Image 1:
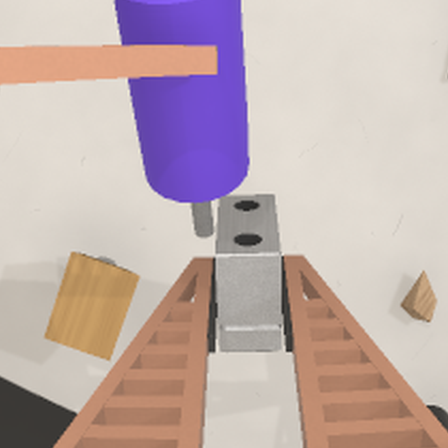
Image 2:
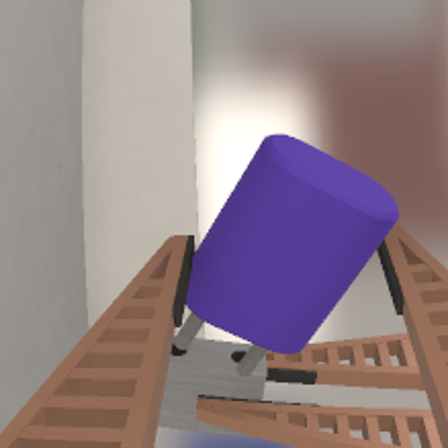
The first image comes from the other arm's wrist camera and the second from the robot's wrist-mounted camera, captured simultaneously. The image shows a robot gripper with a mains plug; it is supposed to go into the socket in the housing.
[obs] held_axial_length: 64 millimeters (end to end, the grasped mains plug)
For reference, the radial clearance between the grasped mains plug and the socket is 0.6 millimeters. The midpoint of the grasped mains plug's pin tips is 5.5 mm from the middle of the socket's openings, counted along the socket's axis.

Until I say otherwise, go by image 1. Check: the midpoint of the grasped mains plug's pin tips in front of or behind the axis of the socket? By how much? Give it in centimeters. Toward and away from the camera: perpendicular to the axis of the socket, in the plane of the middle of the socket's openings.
In front, 0.04 cm
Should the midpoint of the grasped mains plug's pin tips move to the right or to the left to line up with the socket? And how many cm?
Right, 0.96 cm
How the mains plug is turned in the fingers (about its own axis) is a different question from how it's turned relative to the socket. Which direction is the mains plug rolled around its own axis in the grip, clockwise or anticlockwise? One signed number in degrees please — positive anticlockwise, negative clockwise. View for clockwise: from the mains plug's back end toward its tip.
-1
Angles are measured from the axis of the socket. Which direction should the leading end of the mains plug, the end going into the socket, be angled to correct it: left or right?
left
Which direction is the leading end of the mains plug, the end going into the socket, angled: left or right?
right
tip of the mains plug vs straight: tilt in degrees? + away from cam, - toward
+21°
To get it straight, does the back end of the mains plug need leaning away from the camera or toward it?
Away from the camera
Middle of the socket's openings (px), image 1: [247, 221]
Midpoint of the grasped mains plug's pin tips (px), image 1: [205, 202]
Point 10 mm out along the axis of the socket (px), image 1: [246, 182]
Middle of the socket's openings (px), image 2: [209, 353]
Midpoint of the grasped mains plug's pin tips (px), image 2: [211, 358]
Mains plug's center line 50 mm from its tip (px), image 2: [305, 220]
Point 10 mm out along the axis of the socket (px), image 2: [212, 325]
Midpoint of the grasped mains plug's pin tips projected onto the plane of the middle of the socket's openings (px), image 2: [209, 374]
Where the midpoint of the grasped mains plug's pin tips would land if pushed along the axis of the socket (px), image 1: [206, 223]
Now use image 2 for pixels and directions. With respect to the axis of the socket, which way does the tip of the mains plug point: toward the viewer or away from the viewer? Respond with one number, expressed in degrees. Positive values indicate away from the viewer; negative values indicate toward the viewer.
2
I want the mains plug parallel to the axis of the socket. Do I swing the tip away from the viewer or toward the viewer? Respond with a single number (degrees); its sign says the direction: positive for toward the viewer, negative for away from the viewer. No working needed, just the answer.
2
